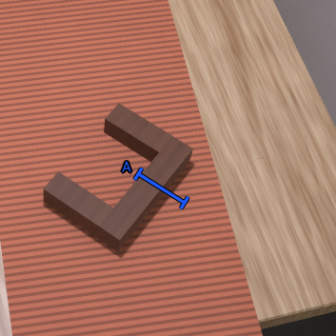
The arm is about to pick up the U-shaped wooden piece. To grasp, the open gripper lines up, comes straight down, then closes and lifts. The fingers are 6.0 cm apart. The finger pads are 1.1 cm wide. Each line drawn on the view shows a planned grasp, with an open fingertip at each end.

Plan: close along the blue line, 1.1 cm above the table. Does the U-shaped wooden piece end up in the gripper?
Yes
